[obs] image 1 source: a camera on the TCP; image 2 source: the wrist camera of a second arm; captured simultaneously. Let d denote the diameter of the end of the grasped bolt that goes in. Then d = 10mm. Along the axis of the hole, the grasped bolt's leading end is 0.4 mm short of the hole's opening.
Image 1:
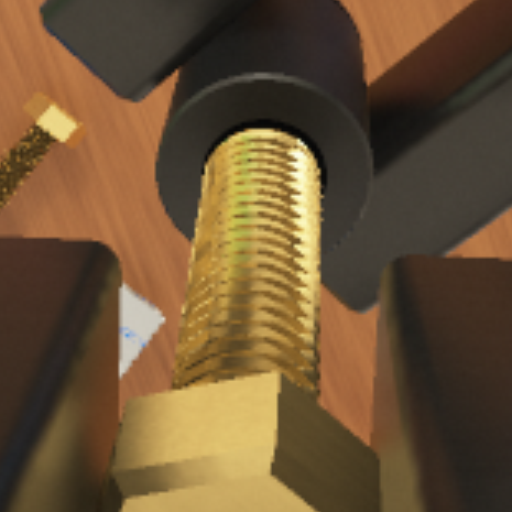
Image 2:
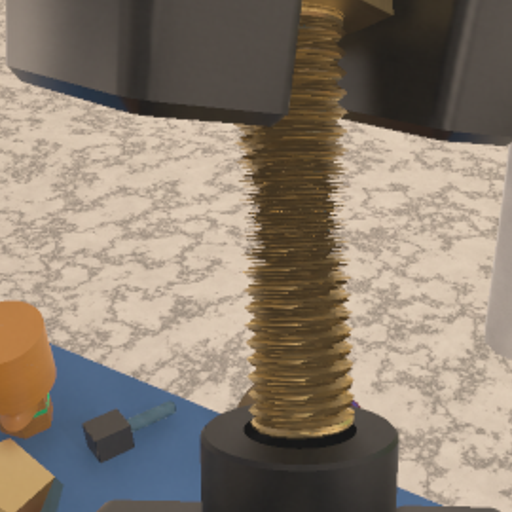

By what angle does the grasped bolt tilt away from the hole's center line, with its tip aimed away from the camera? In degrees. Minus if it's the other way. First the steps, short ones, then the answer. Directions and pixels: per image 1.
Tip at (262, 176)
30 mm back along its center line: (243, 420)
If it were straight, that would be at (243, 392)
The difference has a component of 28.9 px away from the camera
At about 13.28 px/mm, that's 28.9 / 13.28 = 2.2 mm
Its rear end leans asin(2.2 / 30) = 4° that way, so its tip points towards the camera
So: -4
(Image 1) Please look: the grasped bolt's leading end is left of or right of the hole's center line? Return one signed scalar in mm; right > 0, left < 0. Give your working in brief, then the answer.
Tip at (262, 176), hole at (264, 176)
Gap along the axis ≈ 0.4 mm
Pushed straight in, it lands at (263, 174)
Its miss has a component of 1.6 px left
Scale that way ≈ 11.73 px/mm
Offset = 1.6 / 11.73 = 0.1 mm
So: -0.1
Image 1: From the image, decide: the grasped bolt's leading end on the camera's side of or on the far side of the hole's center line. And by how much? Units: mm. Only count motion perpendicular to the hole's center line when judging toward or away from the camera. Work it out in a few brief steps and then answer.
Image 1: tip at (262, 176), hole at (264, 176)
Image 2: tip at (302, 424), hole at (300, 428)
Let g be the gap along the axis, d the offset away from image 1's camera, and s the offset to the right in image 1
s ≈ -0.1 mm
In image 1 it looks 0.0 mm out along the axis: 0.45 g + 0.89 d = 0.0
In image 2 it looks 0.4 mm out along the axis: 0.94 g + 0.26 d - 0.21 s = 0.4
Solving: g = 0.5 mm, d = -0.2 mm
So: camera's side, 0.2 mm
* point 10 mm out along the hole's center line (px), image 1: (259, 234)
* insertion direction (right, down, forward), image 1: [0.01, -0.34, 0.94]
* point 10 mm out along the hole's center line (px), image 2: (301, 324)
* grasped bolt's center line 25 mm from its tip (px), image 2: (292, 149)
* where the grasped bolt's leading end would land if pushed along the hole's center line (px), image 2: (302, 428)
